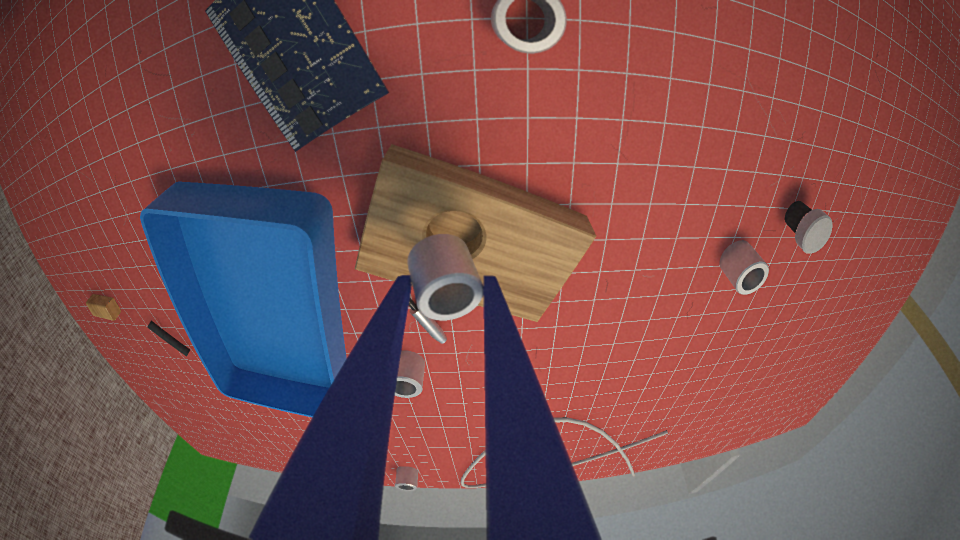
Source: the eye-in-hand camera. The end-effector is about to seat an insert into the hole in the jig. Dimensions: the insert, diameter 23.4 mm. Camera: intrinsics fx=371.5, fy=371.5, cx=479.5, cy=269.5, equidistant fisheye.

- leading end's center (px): (438, 258)
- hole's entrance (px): (454, 237)
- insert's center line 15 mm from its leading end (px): (447, 287)
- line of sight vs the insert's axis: 44 degrees
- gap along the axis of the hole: 16 mm
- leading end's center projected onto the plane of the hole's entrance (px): (441, 234)
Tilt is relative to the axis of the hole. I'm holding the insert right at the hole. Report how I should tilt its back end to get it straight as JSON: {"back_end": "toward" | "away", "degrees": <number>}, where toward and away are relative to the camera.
{"back_end": "toward", "degrees": 5}
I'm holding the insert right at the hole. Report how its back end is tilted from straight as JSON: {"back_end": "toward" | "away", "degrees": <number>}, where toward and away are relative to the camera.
{"back_end": "away", "degrees": 5}
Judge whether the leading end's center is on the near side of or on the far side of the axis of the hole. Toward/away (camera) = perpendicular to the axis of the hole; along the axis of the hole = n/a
near side
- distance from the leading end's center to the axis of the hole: 5 mm
